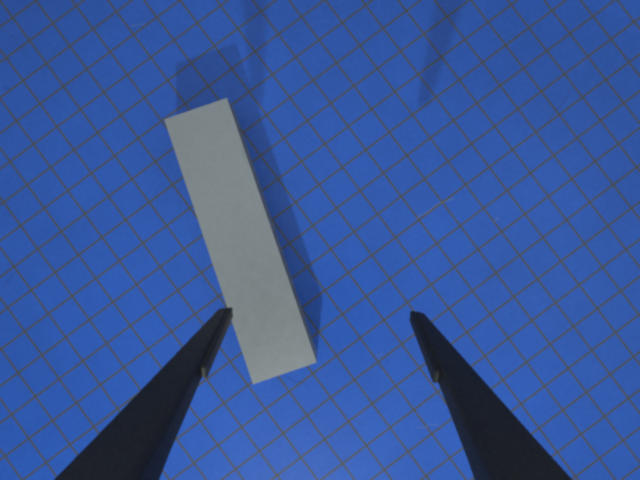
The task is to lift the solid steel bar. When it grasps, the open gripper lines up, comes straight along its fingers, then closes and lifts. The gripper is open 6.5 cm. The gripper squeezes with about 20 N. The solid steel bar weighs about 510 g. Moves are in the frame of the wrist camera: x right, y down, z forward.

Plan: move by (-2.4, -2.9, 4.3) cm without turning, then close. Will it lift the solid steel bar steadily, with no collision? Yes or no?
Yes

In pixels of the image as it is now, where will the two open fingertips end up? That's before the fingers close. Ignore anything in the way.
(199, 234) and (338, 237)
